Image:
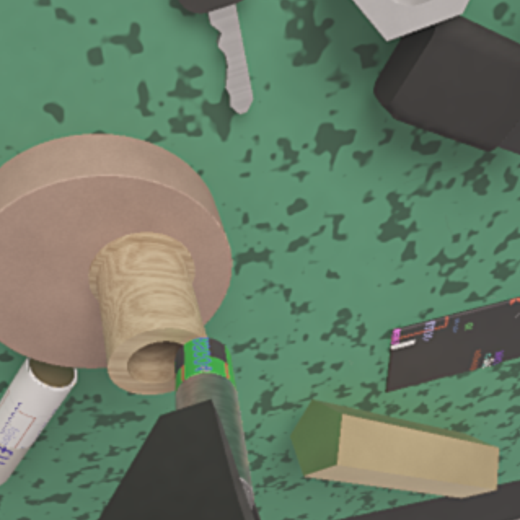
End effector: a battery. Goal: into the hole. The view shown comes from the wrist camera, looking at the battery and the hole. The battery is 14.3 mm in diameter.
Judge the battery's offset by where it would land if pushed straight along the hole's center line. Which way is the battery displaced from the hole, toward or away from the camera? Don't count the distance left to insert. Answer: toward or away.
toward
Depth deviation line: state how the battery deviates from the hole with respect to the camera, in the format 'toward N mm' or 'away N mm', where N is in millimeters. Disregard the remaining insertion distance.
toward 1.4 mm
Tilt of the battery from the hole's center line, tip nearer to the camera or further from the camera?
further
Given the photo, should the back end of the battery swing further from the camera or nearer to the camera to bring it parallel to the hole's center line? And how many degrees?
21 degrees further
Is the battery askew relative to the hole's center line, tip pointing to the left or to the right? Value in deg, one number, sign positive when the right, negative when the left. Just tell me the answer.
6
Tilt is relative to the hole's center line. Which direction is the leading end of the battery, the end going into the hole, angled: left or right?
right
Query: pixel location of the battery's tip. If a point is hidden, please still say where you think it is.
(203, 361)
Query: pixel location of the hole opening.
(160, 363)
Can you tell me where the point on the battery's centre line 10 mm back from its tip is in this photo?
(205, 383)
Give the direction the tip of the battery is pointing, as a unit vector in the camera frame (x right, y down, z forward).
[-0.09, -0.48, 0.87]
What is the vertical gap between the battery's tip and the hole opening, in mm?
3.7
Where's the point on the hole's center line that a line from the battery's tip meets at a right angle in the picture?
(162, 374)
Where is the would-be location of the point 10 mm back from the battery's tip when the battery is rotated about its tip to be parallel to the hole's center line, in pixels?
(211, 393)
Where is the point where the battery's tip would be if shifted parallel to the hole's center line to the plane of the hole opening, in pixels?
(200, 350)
